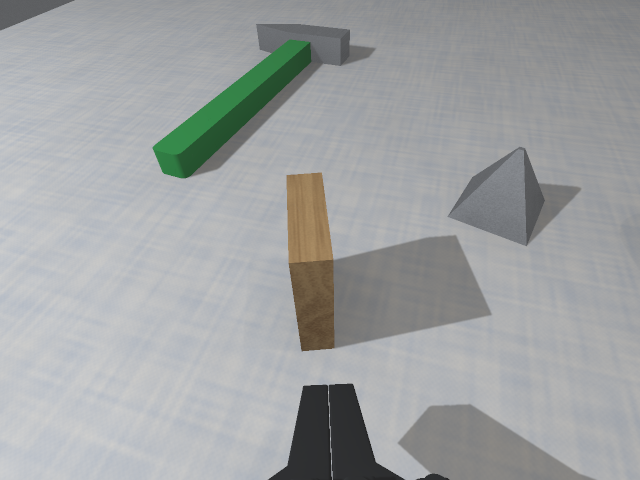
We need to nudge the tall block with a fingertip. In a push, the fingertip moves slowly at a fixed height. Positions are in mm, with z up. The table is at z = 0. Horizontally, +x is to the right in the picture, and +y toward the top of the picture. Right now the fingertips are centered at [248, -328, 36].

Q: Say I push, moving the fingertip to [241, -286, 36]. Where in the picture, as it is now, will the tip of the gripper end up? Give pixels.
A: [309, 300]

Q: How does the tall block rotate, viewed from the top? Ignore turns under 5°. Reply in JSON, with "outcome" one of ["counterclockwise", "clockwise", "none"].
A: {"outcome": "none"}

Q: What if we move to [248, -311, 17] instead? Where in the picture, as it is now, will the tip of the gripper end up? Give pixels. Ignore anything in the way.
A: [329, 381]

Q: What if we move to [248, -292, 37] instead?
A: [327, 312]

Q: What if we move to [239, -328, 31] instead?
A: [303, 415]

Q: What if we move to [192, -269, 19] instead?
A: [207, 292]

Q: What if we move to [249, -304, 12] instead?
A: [331, 371]

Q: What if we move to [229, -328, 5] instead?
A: [281, 439]
